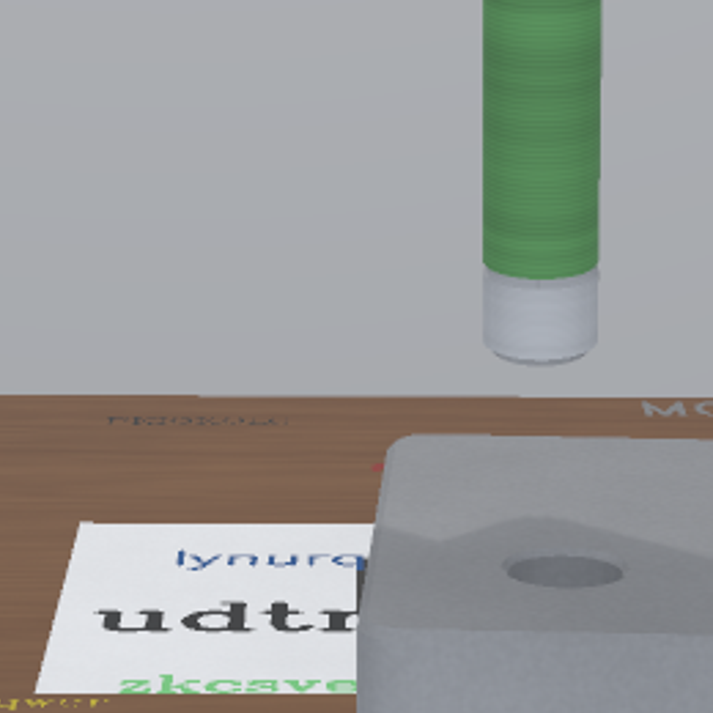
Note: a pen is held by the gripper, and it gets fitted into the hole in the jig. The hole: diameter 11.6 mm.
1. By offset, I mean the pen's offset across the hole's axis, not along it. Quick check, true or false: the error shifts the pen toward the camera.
True
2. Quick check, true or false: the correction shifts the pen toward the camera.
False
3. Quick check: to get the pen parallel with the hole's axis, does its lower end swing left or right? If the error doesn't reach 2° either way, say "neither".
neither
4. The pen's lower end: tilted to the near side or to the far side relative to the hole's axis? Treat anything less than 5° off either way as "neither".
far side
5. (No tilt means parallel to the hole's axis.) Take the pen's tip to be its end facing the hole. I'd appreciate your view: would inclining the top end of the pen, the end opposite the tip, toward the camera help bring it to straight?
No
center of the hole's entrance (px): (565, 567)
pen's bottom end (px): (539, 349)
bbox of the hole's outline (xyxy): [507, 549, 623, 585]
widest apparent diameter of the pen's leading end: 93 px
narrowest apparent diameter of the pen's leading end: 33 px
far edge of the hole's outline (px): (565, 549)
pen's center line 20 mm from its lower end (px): (541, 147)
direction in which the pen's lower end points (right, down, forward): [-0.01, 0.95, 0.30]
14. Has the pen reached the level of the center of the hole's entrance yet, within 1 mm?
no
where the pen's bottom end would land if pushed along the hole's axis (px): (534, 609)
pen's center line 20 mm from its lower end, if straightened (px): (544, 141)
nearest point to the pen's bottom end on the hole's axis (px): (571, 317)
